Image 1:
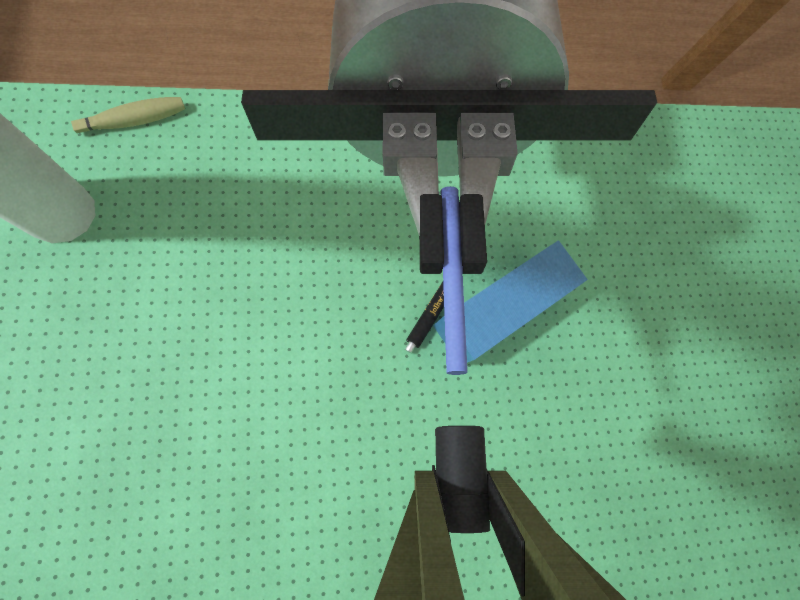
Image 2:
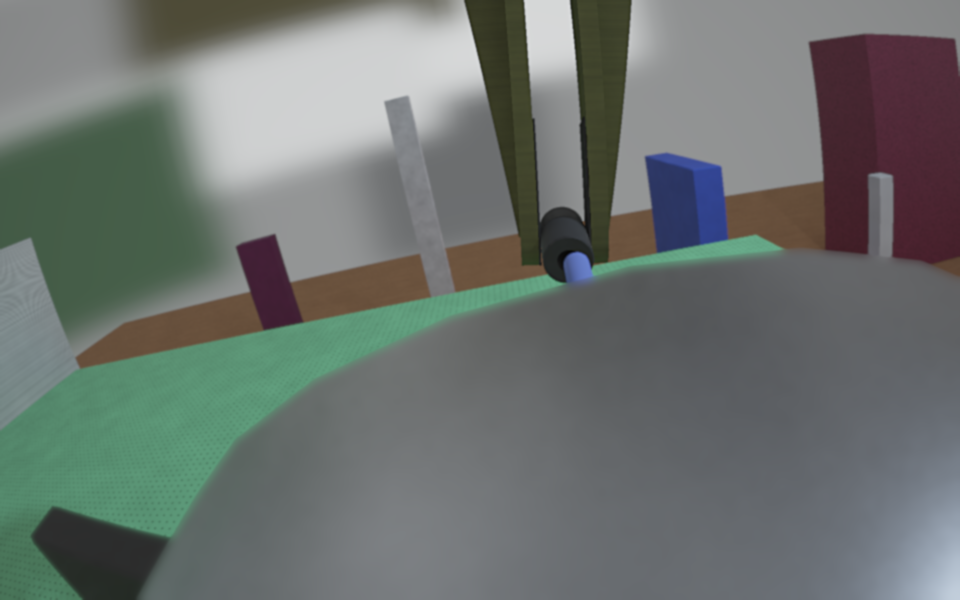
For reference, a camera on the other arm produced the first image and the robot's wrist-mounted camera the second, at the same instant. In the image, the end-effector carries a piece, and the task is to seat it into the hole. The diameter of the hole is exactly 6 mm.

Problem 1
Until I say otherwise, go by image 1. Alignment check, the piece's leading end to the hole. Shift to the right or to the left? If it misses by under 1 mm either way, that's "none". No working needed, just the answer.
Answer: none

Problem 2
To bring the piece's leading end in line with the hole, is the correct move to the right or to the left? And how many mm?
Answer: 0.0 mm

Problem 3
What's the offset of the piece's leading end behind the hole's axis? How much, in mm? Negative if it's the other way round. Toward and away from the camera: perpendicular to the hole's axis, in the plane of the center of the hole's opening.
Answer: -5.1

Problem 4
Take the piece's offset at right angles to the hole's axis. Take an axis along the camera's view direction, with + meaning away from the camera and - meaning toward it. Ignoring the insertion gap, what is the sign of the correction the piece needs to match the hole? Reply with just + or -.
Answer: +
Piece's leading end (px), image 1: x=457, y=372
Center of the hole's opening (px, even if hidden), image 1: x=459, y=427
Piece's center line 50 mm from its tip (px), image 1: x=450, y=213
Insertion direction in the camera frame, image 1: [0.00, 0.94, -0.34]
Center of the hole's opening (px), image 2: x=568, y=260
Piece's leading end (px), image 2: x=576, y=264
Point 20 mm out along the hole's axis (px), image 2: x=575, y=296
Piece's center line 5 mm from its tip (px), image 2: x=578, y=273
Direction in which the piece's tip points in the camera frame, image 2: [0.07, -0.46, 0.89]
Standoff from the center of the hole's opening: 14.1 mm
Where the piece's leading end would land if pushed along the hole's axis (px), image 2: x=571, y=242
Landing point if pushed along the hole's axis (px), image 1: x=459, y=425
